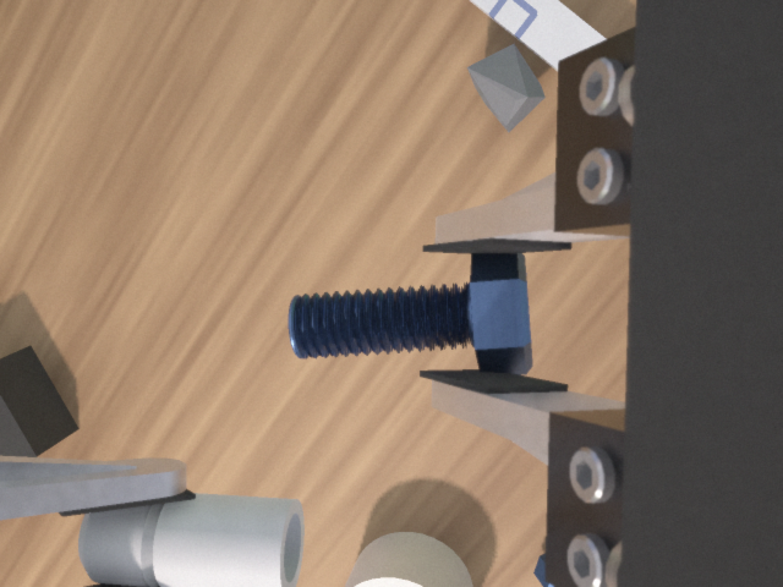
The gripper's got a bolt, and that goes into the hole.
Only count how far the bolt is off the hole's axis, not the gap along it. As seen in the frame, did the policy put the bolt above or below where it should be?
Above
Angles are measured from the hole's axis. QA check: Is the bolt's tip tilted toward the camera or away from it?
The tip is tilted 3° away from the camera.
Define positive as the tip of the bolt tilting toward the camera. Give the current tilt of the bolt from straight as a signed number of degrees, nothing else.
-3
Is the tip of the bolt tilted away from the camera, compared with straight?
Yes
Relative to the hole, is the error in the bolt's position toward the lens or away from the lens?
Toward the lens
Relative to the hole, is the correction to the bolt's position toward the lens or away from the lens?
Away from the lens
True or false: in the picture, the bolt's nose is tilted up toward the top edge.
False
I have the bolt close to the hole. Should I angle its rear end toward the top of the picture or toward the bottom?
Bottom
